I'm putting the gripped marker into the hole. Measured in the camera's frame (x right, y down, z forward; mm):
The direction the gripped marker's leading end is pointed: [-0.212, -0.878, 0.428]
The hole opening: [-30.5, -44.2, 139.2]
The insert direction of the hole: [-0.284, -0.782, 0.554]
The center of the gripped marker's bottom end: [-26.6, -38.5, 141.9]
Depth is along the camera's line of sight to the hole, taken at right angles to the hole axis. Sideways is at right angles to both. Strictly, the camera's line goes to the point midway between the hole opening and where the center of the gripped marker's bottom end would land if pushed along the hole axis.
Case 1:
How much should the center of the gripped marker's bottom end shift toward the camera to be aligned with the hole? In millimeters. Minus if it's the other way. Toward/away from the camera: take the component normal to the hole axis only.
5.7

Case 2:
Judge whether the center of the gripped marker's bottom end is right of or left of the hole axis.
Right

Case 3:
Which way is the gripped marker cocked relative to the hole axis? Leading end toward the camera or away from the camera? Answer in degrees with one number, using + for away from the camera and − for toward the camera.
-9

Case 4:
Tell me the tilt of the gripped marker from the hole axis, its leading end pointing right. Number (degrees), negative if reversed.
5
